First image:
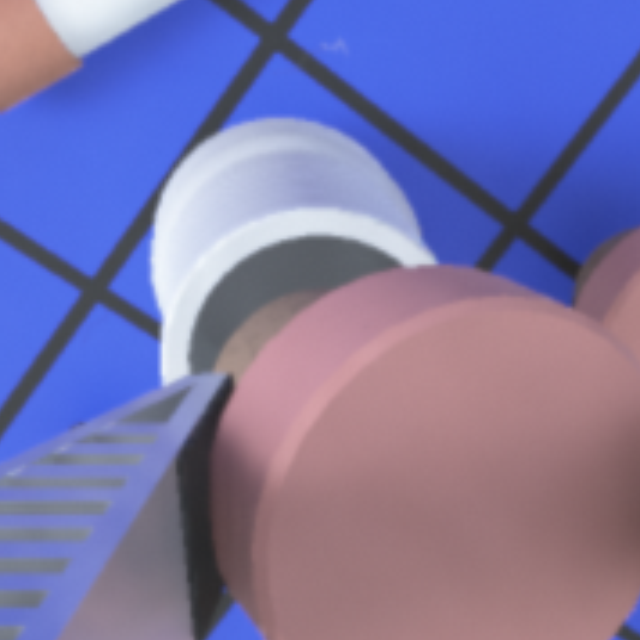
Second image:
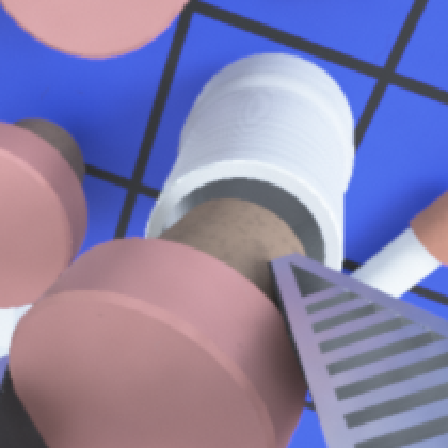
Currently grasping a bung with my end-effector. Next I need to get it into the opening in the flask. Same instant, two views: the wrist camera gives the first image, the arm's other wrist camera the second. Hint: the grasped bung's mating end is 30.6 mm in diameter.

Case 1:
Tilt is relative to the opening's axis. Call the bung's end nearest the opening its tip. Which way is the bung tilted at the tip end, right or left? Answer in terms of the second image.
Right
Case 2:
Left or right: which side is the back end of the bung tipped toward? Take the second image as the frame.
Left
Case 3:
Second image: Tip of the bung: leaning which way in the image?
Right
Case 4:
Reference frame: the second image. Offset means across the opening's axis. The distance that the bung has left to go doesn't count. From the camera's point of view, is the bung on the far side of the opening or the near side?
The near side
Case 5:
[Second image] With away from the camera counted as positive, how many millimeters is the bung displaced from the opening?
-2.2 mm
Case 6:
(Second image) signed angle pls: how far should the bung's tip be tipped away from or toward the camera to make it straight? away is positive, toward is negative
+8°
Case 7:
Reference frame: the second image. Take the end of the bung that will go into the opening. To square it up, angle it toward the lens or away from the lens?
Away from the lens
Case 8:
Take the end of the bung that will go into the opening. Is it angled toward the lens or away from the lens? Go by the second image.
Toward the lens
